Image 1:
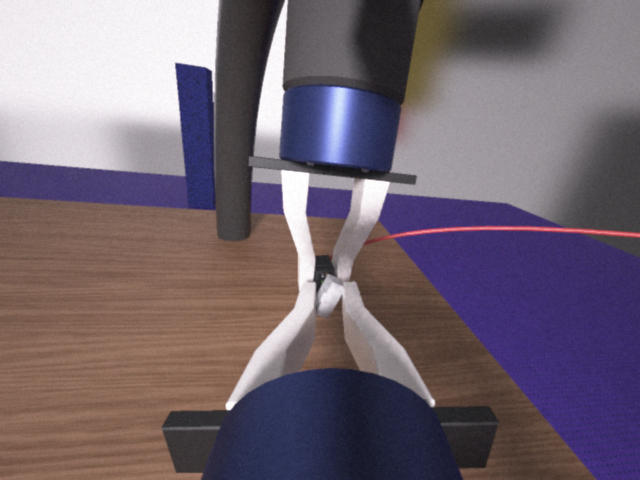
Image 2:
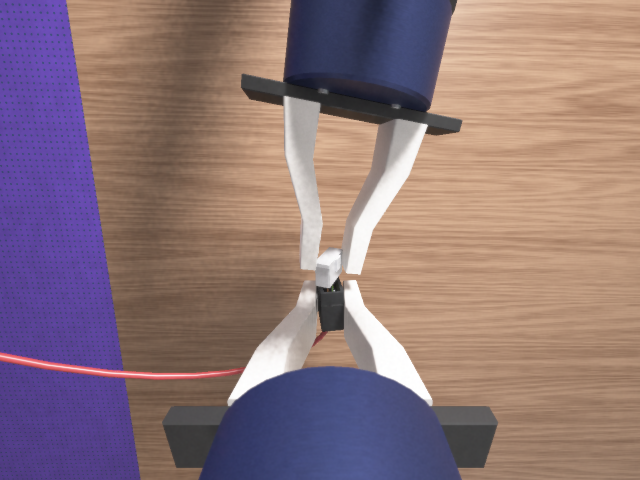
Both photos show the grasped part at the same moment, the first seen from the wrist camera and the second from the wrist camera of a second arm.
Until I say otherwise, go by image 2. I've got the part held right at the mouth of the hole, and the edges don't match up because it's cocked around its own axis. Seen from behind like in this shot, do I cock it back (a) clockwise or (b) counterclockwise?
b

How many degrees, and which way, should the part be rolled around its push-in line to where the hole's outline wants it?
30° counterclockwise.

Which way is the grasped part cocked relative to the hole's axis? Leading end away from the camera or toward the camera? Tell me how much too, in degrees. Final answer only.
4° away

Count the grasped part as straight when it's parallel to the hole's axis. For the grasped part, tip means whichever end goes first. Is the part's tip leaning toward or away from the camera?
It's leaning away from the camera.

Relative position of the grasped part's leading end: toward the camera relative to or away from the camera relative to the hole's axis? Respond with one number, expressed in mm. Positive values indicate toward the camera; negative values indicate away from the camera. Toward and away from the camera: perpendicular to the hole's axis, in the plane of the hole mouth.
-0.2

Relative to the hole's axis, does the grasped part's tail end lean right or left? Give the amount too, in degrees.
0°

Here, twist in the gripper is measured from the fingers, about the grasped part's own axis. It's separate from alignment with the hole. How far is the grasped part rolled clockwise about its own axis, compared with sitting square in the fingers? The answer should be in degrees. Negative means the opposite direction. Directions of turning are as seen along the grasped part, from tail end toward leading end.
29
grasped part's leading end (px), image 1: (326, 289)
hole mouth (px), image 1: (325, 287)
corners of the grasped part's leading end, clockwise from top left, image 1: (328, 273), (339, 278), (324, 305), (313, 300)
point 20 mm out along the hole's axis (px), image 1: (330, 305)
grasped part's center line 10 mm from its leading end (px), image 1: (328, 297)
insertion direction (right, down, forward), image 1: [-0.18, -0.33, 0.93]
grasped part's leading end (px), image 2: (329, 278)
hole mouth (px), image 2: (329, 282)
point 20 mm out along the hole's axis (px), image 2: (329, 249)
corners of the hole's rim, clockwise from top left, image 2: (319, 275), (334, 274), (340, 290), (323, 292)
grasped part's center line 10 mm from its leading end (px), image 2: (329, 262)
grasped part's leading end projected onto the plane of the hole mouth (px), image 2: (329, 282)
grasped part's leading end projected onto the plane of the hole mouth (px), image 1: (325, 287)

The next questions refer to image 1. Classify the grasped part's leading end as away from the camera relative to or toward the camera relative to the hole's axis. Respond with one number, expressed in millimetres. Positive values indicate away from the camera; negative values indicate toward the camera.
0.2

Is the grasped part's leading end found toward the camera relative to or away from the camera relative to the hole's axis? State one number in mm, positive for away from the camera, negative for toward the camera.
0.2
